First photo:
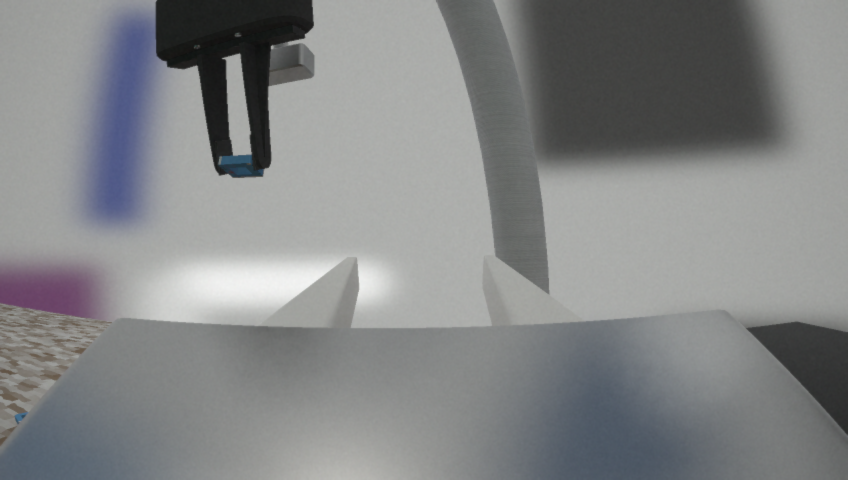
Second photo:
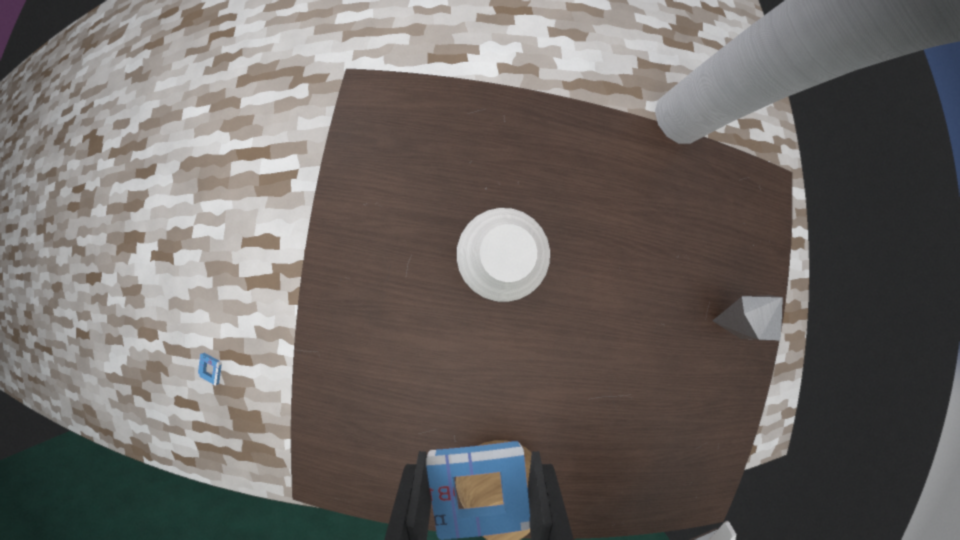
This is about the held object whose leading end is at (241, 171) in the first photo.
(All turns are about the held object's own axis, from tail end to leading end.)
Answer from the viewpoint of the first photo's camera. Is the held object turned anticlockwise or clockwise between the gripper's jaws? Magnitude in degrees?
6° clockwise
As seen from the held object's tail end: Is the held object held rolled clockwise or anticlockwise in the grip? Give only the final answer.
Anticlockwise
